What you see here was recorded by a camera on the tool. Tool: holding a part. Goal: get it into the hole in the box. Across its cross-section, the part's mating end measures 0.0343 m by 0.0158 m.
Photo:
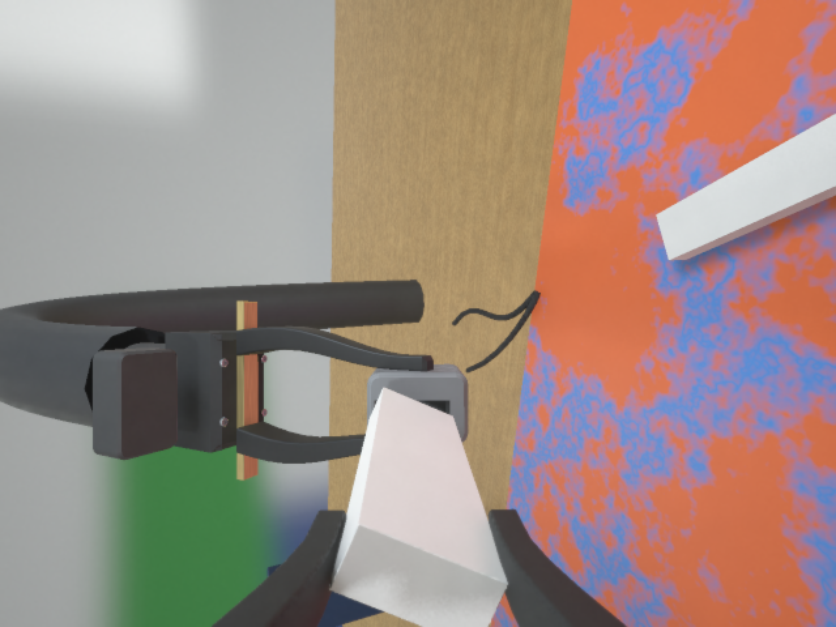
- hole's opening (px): (412, 418)
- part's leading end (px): (411, 417)
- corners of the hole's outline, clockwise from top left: (374, 400), (450, 400), (450, 436), (374, 436)
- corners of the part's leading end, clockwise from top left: (383, 386), (452, 416), (438, 447), (369, 418)
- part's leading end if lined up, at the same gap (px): (412, 421)
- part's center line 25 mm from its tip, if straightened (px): (410, 430)
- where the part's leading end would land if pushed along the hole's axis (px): (411, 414)
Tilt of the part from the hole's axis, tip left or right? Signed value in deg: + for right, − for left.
-1.4
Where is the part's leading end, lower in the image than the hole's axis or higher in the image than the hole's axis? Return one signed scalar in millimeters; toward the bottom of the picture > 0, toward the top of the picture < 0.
-2
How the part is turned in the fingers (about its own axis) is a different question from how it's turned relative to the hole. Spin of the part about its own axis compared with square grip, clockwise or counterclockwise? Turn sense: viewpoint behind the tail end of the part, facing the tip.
clockwise
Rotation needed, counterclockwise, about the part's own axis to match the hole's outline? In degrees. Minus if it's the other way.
+23.8
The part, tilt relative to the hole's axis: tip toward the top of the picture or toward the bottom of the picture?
up
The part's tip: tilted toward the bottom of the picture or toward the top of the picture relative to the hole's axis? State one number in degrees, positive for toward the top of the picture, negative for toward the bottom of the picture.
+5.1
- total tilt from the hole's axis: 5.3°
